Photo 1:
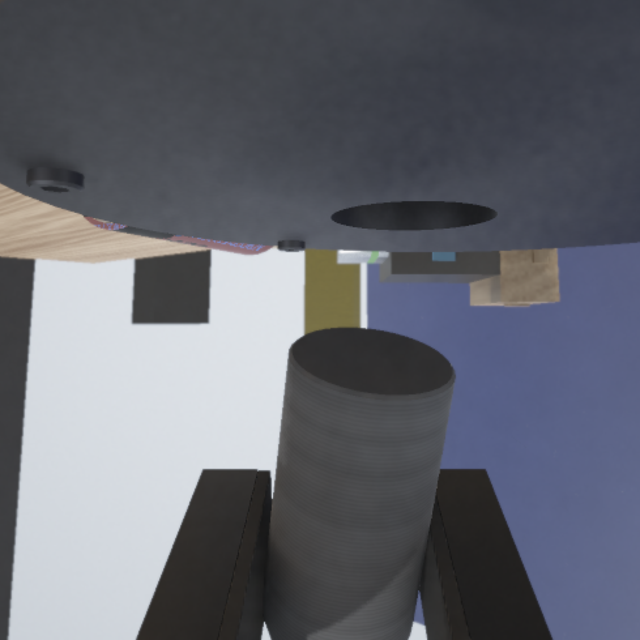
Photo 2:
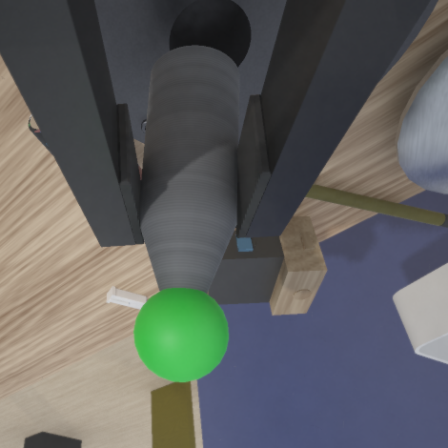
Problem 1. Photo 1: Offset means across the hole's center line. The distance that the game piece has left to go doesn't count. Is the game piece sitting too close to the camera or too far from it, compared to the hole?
Too close
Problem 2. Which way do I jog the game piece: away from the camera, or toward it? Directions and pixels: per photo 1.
away
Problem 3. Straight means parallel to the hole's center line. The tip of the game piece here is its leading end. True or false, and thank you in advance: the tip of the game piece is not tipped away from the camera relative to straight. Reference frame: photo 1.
True
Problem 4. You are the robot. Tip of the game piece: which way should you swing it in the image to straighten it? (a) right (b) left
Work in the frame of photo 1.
b
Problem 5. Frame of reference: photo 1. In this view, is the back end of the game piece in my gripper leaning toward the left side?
Yes
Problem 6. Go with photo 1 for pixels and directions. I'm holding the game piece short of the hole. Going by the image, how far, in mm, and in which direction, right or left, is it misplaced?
6 mm, left
